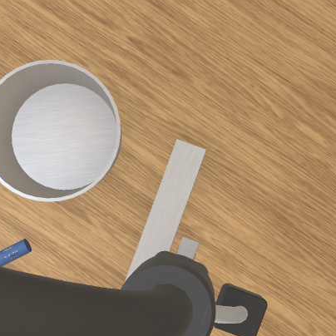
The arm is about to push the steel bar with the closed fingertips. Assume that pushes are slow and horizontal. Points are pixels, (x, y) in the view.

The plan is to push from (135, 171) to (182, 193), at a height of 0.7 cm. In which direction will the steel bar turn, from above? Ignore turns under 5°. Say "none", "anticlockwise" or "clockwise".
clockwise

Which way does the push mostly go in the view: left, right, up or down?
right
